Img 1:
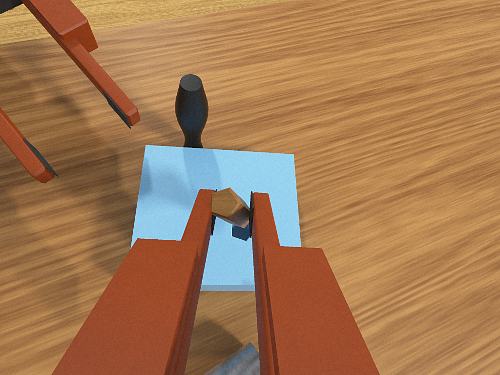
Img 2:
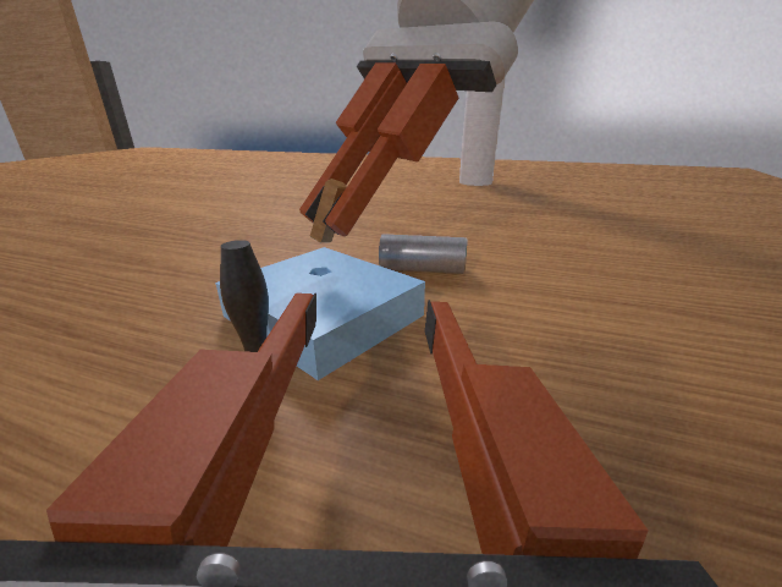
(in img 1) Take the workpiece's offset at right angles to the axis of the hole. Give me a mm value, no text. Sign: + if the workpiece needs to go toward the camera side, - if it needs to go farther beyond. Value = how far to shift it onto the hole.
-1.1
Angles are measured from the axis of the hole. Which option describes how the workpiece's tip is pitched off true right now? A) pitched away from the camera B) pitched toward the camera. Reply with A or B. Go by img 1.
A
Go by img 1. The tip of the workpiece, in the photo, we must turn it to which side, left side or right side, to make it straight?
left
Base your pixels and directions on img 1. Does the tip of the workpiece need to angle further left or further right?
Further left
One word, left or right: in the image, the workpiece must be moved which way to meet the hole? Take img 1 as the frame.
right
